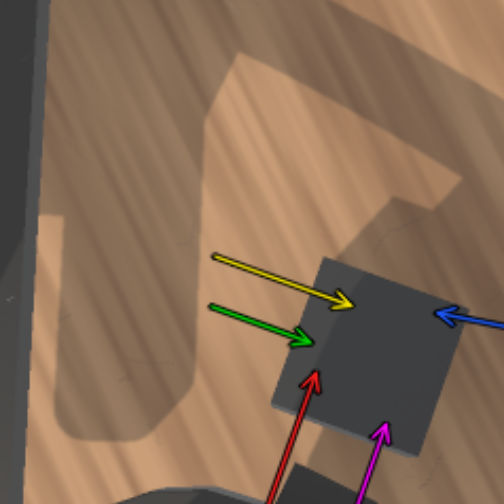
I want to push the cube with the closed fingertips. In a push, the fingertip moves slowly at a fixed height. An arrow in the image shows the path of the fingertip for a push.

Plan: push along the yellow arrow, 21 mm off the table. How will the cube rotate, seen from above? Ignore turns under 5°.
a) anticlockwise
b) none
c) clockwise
c
